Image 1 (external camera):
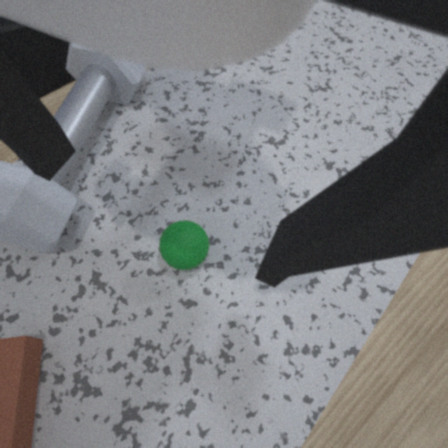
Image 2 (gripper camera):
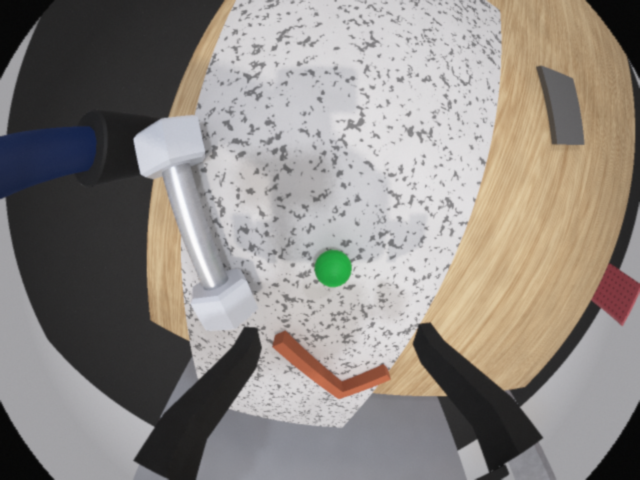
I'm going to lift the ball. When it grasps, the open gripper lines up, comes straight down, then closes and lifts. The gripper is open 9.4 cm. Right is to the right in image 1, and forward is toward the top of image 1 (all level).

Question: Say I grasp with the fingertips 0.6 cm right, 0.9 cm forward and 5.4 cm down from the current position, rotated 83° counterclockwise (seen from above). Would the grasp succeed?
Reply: No
